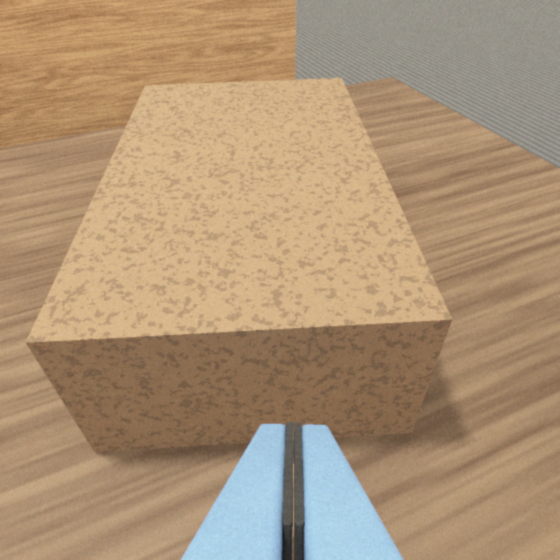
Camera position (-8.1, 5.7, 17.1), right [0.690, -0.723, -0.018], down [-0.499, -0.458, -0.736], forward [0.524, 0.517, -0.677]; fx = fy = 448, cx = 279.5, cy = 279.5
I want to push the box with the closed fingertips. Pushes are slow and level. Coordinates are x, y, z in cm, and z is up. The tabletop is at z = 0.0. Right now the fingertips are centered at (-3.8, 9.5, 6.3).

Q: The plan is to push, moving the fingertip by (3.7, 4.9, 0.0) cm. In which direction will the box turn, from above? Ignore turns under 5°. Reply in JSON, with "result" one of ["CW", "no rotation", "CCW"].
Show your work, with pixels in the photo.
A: The push goes from (293, 436) to (261, 278).
In the photo, it goes mostly up.
The center of mass is at (248, 219). Projected to the push's height, it's at (244, 170).
The push's line passes through the center of mass.
Pushing up, through the center of mass, slides it with almost no turn.
Answer: {"result": "no rotation"}
